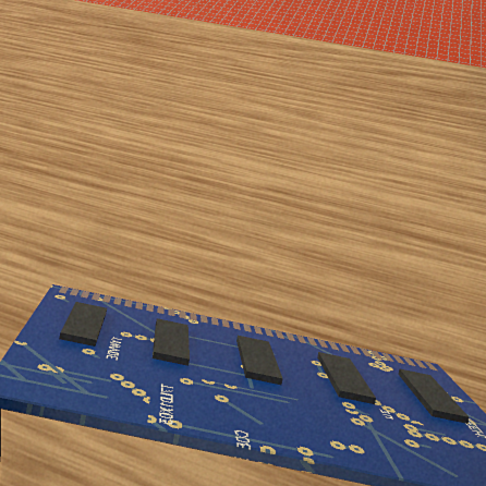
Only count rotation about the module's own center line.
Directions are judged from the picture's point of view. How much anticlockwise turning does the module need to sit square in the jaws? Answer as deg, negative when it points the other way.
+12
